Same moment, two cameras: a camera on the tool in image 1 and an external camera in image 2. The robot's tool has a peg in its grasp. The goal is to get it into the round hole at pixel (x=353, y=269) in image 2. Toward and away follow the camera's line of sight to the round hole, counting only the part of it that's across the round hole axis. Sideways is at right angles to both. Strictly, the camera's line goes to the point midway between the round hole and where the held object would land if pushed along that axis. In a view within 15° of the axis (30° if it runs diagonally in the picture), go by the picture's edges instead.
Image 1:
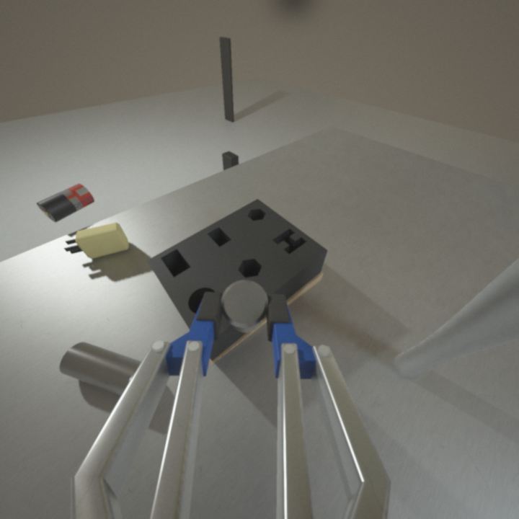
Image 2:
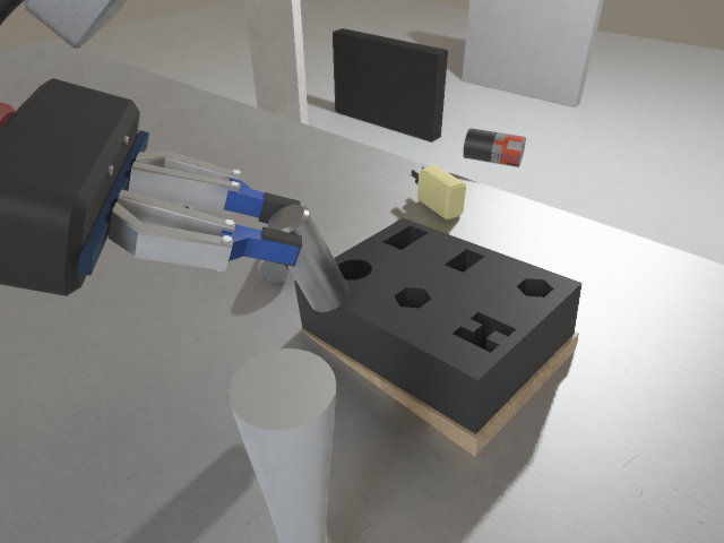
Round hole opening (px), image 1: (202, 300)
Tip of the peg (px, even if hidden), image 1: (245, 315)
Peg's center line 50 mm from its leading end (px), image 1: (244, 306)
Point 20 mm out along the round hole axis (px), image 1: (197, 289)
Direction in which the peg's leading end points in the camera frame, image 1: [-0.03, 0.37, 0.93]
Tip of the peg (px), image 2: (331, 298)
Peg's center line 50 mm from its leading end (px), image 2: (298, 239)
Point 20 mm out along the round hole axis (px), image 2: (350, 245)
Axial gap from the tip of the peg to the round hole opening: 5.7 mm
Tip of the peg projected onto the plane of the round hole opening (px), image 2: (332, 305)
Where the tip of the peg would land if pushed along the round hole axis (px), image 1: (246, 318)
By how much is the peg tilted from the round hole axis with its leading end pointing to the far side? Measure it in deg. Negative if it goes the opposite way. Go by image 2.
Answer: 5
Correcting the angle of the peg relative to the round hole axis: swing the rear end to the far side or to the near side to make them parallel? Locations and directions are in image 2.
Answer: Far side
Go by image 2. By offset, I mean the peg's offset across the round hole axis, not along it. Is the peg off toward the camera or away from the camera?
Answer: toward the camera
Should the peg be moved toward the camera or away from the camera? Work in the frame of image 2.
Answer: away from the camera
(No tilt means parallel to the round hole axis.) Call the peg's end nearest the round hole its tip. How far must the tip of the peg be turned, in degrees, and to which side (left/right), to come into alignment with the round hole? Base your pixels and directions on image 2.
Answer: 16 degrees, left
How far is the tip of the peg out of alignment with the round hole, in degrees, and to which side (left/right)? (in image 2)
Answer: 16 degrees, right
